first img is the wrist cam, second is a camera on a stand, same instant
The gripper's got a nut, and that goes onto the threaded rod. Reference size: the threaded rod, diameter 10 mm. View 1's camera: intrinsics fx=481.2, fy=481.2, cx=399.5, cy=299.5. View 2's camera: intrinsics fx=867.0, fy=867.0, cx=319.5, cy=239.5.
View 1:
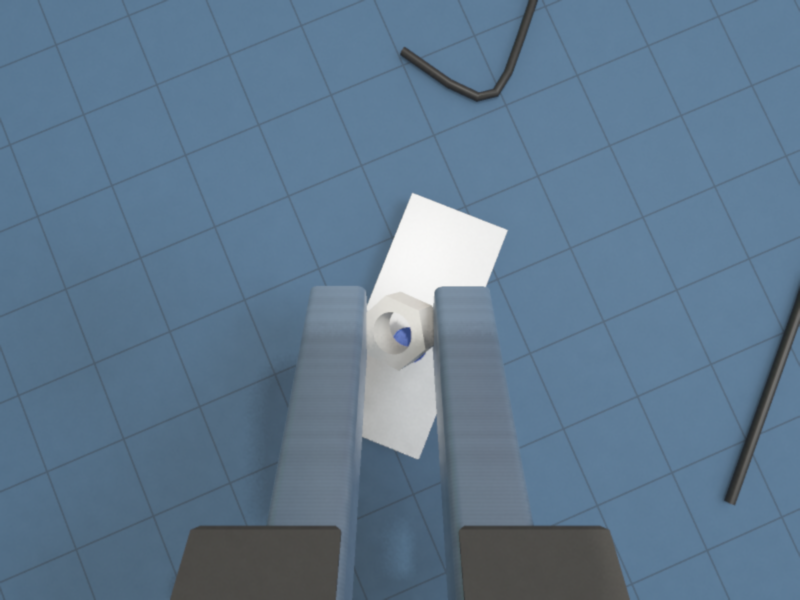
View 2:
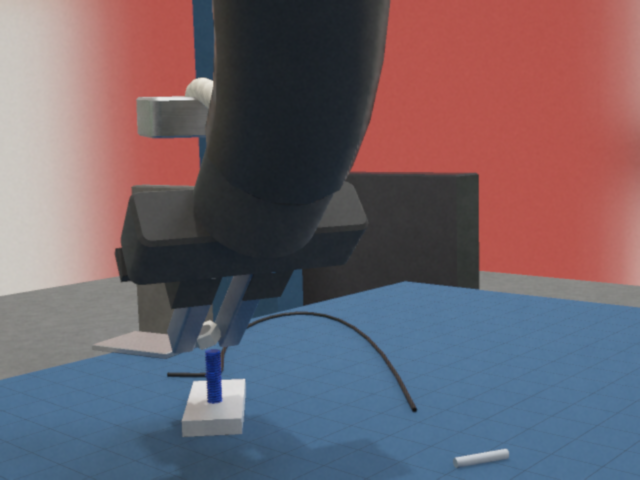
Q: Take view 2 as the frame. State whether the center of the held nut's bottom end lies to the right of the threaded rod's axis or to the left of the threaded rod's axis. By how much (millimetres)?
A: left, 2 mm
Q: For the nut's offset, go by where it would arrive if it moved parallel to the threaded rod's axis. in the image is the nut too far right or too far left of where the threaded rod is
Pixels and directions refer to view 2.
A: too far left
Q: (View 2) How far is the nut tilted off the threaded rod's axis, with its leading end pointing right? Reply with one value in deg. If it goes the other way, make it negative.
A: 21.9
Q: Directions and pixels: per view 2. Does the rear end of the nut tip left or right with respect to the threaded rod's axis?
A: left
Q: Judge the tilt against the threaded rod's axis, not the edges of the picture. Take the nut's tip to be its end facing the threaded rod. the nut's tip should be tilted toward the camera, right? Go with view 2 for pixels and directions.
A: yes
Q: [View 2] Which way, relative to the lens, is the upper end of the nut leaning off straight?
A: Toward the lens
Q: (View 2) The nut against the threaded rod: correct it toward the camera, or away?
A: toward the camera
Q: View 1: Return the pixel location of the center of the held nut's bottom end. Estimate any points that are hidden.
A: [407, 326]
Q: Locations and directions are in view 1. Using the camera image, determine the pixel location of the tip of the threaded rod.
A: [409, 345]
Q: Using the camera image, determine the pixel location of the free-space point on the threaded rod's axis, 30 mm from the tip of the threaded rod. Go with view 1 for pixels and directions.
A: [412, 349]
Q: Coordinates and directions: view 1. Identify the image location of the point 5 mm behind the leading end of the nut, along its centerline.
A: [398, 330]
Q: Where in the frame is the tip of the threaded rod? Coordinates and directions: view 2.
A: [212, 350]
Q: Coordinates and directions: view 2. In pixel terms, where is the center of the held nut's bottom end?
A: [208, 340]
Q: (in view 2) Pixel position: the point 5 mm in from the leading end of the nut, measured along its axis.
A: [205, 334]
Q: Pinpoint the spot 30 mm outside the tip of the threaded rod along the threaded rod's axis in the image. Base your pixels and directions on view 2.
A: [210, 302]
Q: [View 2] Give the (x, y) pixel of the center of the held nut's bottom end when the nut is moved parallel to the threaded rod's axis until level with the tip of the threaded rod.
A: [209, 349]
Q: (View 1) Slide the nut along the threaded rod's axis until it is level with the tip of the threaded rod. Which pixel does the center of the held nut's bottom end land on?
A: [407, 326]
